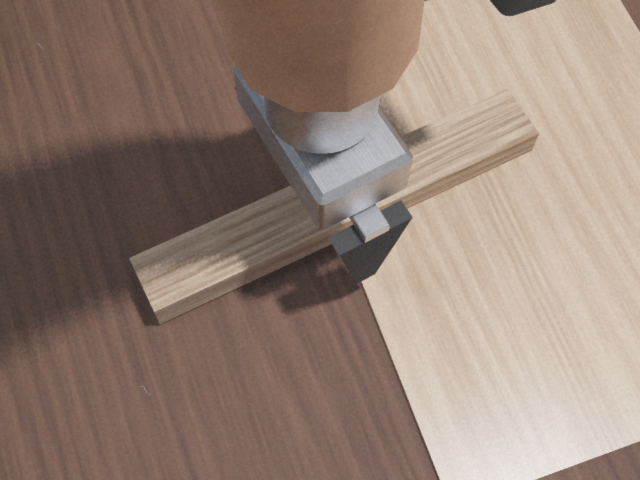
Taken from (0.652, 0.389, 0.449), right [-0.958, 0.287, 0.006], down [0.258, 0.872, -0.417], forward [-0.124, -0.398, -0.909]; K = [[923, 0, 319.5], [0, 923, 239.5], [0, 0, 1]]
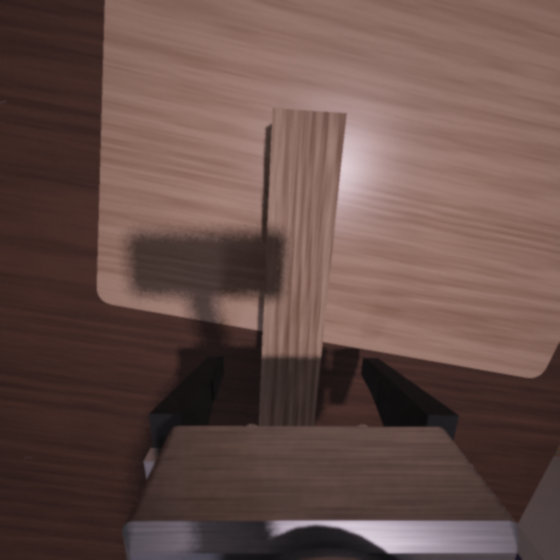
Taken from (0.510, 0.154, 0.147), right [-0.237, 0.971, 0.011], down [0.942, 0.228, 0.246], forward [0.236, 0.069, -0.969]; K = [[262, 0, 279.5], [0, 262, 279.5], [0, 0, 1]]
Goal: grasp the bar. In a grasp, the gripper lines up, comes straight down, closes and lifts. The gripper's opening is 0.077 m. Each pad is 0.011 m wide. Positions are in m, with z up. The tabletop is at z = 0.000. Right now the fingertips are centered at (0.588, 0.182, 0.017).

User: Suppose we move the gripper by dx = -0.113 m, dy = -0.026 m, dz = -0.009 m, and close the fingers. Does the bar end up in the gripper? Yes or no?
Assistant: Yes

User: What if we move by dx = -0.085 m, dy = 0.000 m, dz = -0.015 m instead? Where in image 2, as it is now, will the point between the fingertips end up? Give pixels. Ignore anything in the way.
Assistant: (330, 213)

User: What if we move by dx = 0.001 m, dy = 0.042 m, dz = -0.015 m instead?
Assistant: (355, 366)

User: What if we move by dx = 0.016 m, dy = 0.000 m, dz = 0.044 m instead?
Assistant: (289, 459)
